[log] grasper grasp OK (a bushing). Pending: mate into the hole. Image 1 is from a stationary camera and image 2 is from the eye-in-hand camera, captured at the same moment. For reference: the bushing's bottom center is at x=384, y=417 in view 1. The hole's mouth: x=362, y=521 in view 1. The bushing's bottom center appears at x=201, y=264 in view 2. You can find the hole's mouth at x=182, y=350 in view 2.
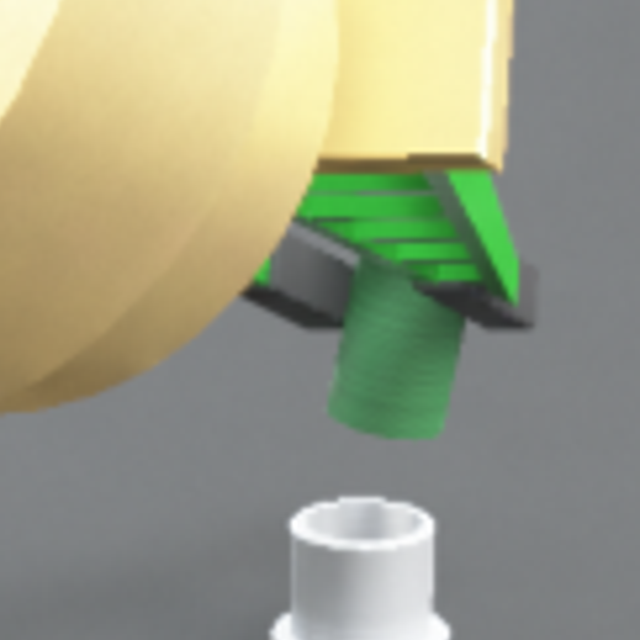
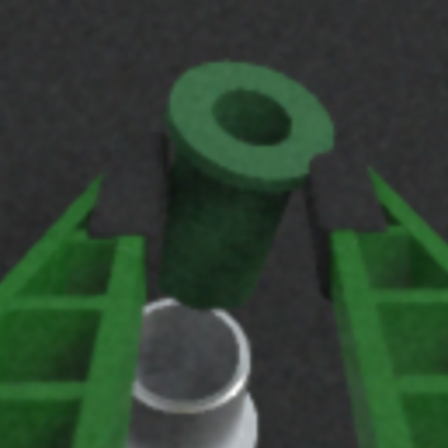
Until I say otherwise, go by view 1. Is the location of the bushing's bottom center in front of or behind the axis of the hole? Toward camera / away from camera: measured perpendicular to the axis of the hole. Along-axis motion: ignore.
behind

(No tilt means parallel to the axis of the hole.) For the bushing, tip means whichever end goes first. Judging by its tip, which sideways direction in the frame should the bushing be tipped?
Right

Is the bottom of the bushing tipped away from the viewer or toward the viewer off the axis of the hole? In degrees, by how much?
away, 2 degrees
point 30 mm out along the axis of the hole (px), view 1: x=366, y=275
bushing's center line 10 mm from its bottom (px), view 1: x=401, y=337
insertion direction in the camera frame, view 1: [0.02, 0.92, 0.38]
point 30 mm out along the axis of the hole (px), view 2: x=197, y=172
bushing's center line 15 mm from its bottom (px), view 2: x=233, y=173
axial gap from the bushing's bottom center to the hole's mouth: 12.1 mm
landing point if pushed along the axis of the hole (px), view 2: x=195, y=331
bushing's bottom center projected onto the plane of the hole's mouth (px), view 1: x=382, y=515
